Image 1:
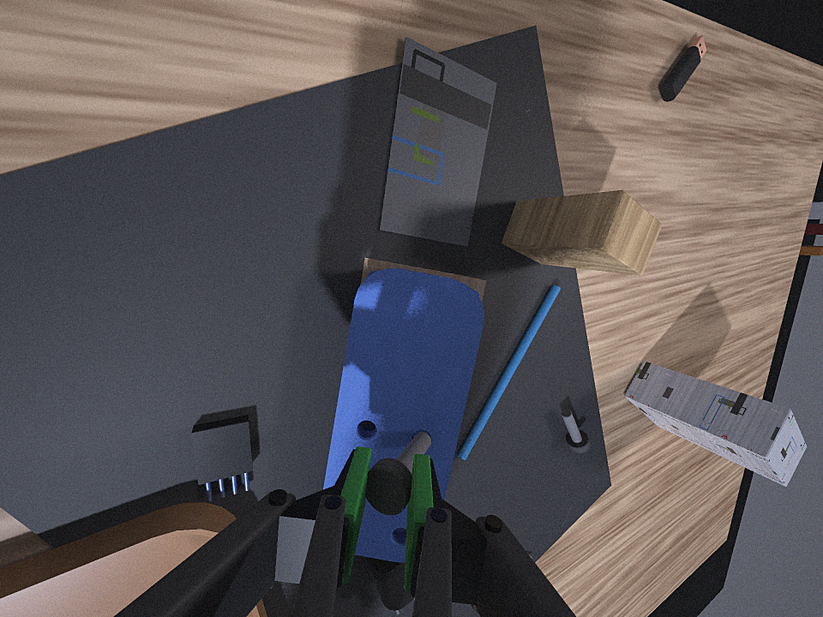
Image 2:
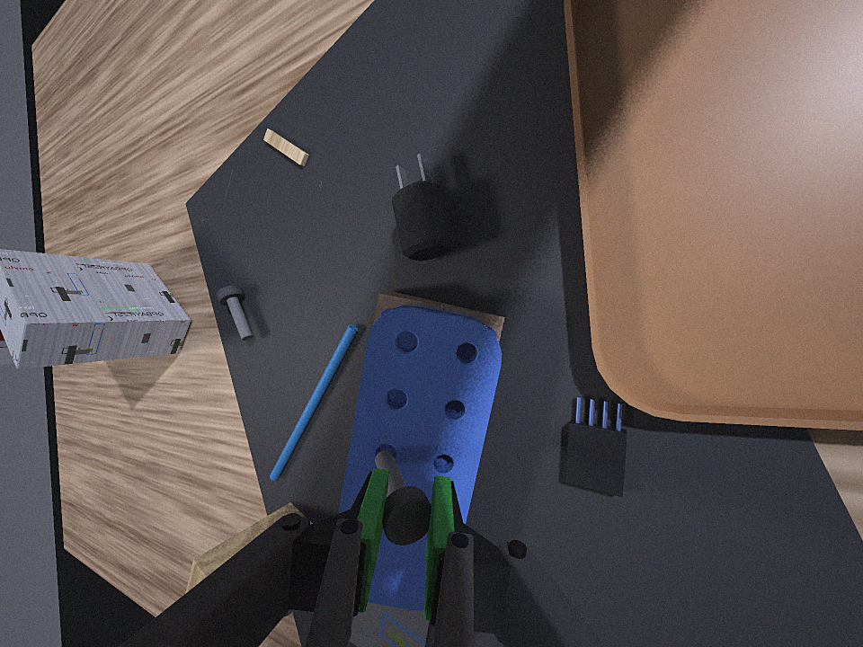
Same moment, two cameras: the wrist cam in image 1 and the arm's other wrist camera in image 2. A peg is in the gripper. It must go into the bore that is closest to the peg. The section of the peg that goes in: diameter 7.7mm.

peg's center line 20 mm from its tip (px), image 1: [406, 462]
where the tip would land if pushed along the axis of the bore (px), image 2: [384, 456]
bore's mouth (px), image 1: [420, 439]
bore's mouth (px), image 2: [386, 454]
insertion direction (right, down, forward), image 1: [0.01, -0.14, 0.99]
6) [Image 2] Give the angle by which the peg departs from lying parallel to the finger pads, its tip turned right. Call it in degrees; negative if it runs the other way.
-21
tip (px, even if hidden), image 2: [383, 458]
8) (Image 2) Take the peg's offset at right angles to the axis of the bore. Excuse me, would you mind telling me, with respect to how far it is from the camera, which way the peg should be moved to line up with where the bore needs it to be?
Nearer the camera
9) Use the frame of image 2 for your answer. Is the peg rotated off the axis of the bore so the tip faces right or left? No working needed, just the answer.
left
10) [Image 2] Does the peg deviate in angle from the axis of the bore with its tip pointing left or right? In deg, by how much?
left, 21°
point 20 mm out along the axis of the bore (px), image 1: [421, 467]
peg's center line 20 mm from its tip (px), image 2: [395, 486]
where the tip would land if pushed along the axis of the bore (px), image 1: [423, 437]
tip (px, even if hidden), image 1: [423, 439]
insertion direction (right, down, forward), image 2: [0.01, -0.14, 0.99]
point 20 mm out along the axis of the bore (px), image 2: [379, 481]
